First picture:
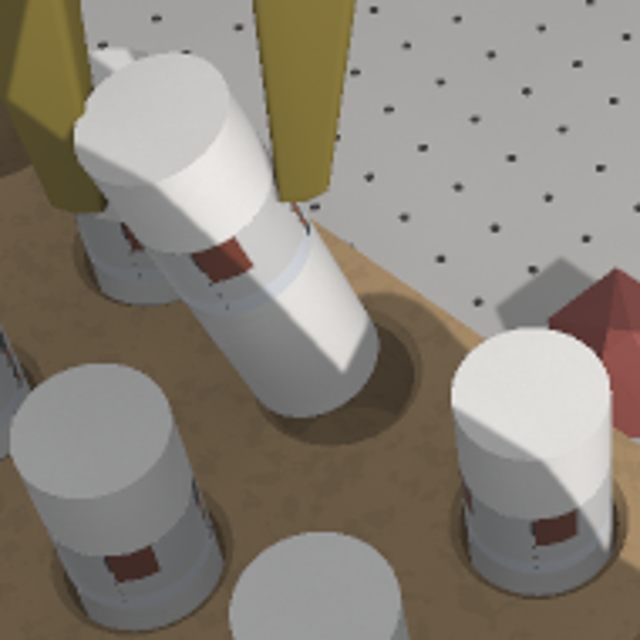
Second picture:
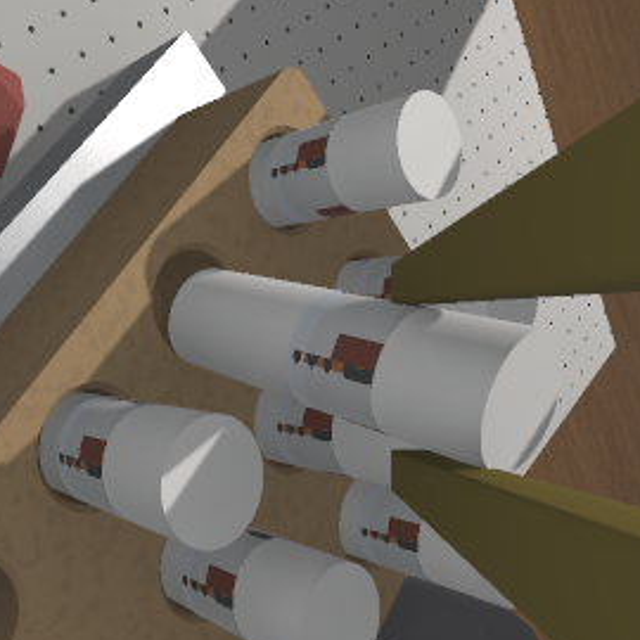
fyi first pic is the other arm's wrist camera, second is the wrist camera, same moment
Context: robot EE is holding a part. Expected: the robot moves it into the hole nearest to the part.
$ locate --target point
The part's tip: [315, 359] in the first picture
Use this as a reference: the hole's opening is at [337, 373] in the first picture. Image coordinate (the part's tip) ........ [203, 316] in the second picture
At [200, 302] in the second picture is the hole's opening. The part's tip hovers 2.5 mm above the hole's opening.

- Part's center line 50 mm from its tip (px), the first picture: [199, 190]
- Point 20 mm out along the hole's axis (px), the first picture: [322, 304]
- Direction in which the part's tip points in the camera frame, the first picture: [0.22, 0.49, 0.84]
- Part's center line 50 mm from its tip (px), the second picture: [409, 372]
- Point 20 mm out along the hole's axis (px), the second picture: [264, 298]
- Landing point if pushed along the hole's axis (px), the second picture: [195, 316]
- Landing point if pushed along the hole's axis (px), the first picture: [316, 368]
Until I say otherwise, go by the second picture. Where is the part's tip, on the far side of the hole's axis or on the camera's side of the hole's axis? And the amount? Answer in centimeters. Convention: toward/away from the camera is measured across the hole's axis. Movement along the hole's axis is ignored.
Camera's side, 0.16 cm
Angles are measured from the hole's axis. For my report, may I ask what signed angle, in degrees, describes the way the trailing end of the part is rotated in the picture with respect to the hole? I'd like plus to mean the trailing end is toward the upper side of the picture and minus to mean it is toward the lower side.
-13°
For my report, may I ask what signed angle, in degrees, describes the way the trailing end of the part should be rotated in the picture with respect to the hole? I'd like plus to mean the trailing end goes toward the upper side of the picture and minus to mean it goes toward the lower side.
+13°
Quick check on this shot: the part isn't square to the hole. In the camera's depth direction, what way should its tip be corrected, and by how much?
Away from the camera, 2°
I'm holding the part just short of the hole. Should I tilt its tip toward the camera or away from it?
Away from the camera.
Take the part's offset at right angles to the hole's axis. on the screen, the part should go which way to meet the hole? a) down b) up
b
